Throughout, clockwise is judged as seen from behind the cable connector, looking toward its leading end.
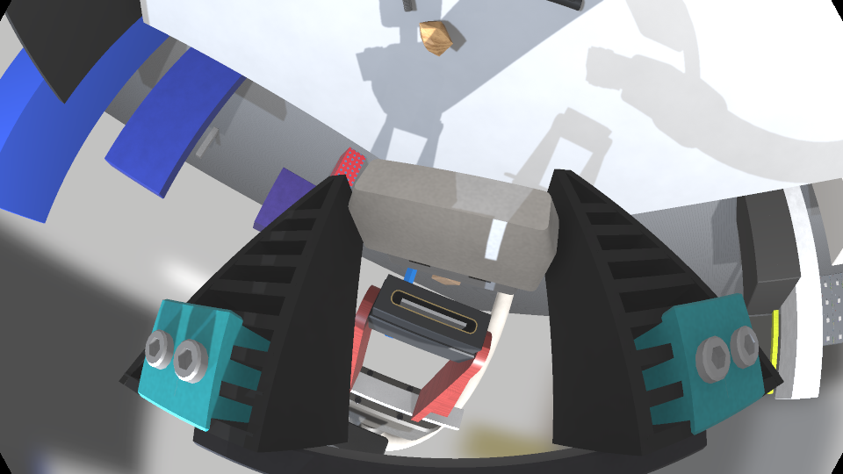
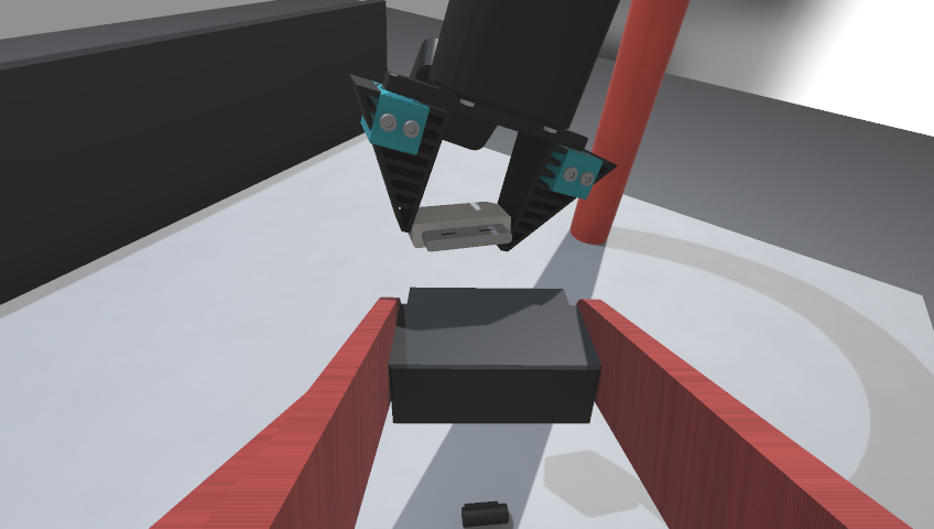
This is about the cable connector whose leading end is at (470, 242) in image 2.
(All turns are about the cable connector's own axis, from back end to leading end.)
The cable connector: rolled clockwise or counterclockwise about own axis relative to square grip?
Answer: clockwise

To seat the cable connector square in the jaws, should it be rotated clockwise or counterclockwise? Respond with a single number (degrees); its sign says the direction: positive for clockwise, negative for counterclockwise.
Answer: -18
